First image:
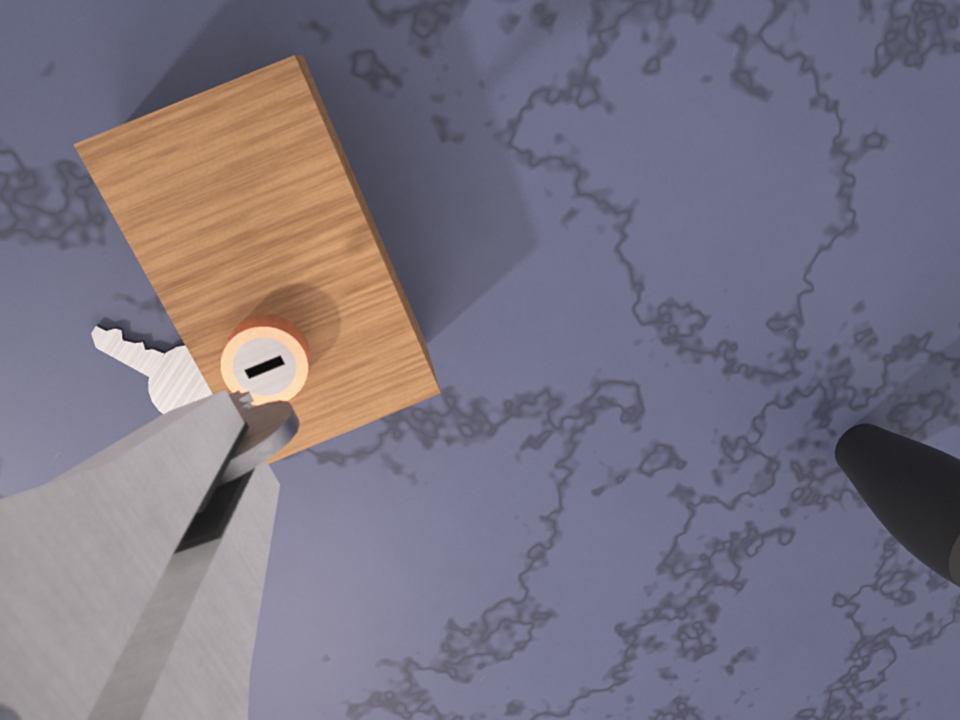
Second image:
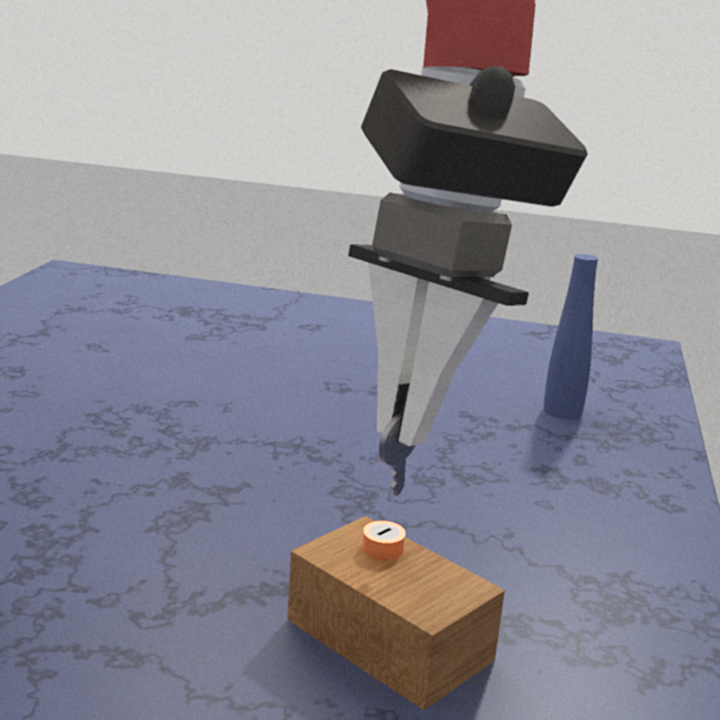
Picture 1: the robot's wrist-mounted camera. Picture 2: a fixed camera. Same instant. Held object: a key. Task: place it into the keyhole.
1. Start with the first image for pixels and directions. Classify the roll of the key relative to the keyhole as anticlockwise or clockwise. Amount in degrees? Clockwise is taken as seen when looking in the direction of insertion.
Anticlockwise, 1 degree

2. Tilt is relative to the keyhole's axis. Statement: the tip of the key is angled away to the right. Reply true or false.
false

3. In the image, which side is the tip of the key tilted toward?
Left

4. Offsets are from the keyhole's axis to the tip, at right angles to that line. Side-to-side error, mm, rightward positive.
-4 mm

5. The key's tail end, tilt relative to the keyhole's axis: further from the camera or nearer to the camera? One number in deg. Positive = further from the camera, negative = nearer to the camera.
-8

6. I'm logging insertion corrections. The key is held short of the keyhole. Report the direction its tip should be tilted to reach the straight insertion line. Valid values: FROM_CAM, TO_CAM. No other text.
TO_CAM
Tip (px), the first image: (235, 396)
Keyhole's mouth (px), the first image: (264, 367)
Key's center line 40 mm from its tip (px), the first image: (227, 463)
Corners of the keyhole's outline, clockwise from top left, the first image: (243, 369), (280, 354), (285, 364), (248, 379)
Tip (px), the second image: (396, 494)
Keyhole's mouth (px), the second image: (384, 531)
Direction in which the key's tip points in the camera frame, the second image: [-0.03, 0.88, 0.48]
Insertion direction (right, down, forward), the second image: [-0.07, 0.93, 0.35]
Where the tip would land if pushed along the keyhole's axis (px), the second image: (393, 531)
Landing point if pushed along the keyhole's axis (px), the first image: (246, 363)

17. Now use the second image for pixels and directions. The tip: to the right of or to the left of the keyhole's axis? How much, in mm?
Right, 4 mm

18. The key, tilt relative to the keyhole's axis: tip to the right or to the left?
Right

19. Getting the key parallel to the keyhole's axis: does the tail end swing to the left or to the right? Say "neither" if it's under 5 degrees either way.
neither
